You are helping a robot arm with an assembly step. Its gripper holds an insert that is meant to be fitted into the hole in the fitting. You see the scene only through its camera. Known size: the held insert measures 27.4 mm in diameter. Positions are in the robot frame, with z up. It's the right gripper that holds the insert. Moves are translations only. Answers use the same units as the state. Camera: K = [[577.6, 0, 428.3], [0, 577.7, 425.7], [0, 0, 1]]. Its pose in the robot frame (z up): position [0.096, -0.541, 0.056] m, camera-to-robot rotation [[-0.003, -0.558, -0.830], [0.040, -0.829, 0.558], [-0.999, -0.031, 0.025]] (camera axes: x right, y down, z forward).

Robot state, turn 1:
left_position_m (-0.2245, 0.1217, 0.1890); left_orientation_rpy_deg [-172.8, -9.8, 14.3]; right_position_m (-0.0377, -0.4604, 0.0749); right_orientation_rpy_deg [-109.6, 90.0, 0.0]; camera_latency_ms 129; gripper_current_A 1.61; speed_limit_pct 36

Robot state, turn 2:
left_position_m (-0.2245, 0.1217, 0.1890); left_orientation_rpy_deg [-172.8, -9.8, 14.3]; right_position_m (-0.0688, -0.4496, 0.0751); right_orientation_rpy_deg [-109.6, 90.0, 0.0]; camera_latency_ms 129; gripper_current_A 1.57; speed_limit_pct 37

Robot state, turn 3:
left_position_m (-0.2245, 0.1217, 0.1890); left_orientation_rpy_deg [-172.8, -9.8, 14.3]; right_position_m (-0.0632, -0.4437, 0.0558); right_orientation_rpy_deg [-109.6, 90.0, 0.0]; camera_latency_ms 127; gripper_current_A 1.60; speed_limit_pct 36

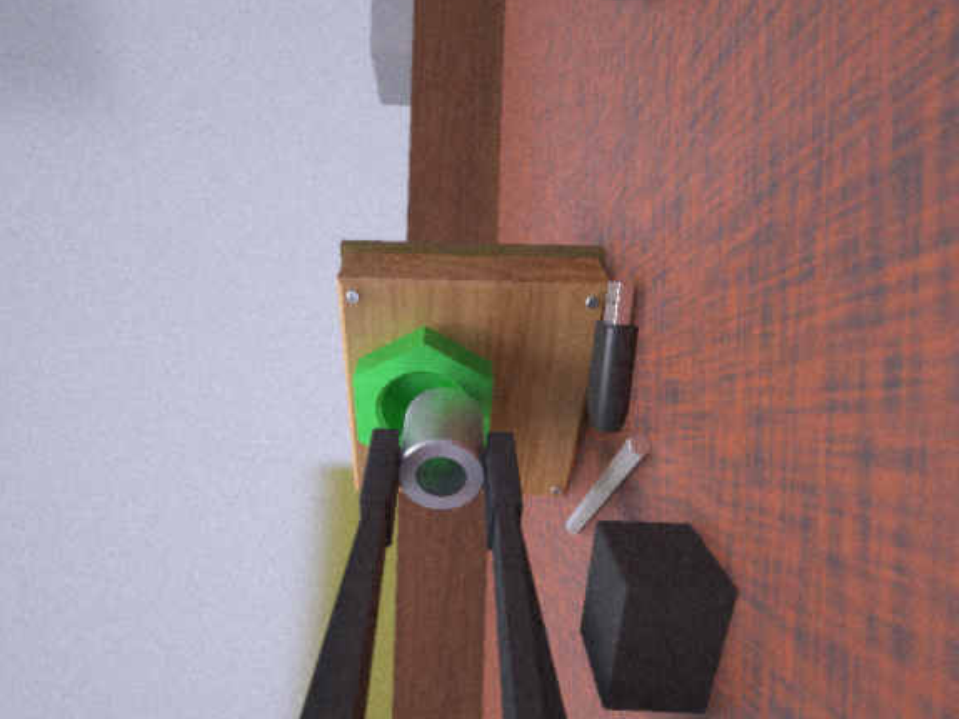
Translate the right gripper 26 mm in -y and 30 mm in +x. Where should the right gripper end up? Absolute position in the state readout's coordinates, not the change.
(-0.0332, -0.4697, 0.0558)
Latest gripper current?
1.60 A
